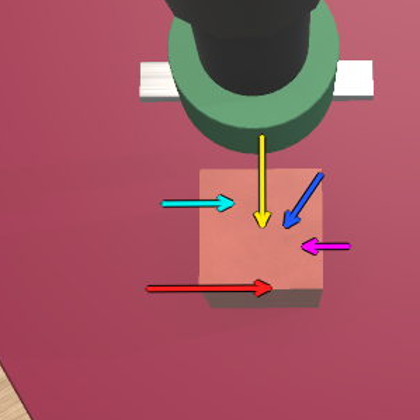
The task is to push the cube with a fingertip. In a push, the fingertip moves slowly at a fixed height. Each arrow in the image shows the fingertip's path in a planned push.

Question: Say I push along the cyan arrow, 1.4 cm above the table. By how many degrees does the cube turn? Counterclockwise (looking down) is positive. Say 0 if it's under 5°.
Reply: -20
